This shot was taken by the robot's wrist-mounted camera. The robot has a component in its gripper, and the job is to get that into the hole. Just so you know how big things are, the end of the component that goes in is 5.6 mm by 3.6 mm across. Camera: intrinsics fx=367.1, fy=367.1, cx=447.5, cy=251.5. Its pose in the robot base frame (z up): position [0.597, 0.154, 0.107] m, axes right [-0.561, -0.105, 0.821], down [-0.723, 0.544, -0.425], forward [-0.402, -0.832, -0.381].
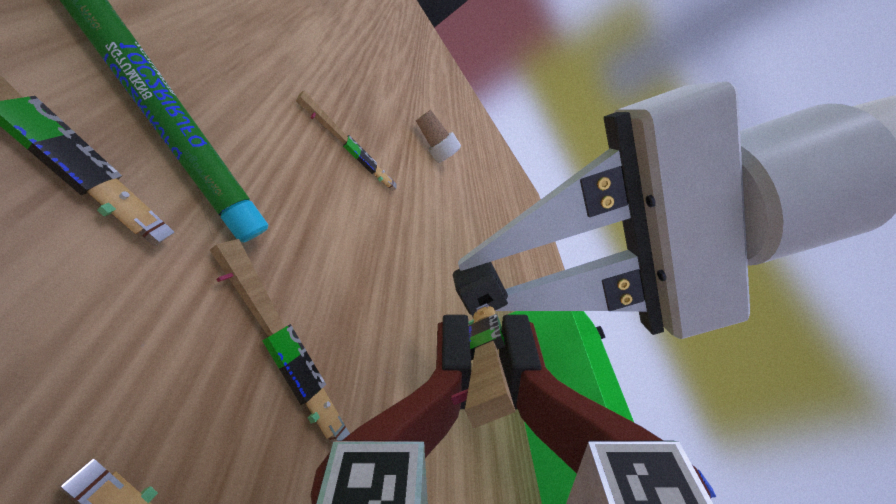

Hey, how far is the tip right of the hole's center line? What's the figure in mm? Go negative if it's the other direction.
-1.8
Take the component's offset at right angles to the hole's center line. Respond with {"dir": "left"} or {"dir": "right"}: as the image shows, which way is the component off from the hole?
{"dir": "left"}
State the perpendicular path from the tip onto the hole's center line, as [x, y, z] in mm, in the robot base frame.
[-1.9, -0.2, 1.3]
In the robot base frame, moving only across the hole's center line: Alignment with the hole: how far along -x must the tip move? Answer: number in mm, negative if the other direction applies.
1.9
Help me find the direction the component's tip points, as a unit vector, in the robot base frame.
[-0.38, -0.88, -0.28]
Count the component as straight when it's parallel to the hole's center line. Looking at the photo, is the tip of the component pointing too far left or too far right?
It's pointing too far right.
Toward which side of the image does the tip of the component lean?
Right
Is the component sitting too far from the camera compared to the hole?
No
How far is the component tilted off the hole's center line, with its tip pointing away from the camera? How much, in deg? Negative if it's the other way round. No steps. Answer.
16
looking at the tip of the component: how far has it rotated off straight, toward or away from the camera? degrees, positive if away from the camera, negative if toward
+16°
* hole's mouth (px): (484, 299)
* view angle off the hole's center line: 28°
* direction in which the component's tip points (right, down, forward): [0.08, -0.09, 0.99]
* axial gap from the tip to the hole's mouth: 9.9 mm
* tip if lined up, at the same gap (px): (489, 311)
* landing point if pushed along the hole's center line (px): (479, 298)
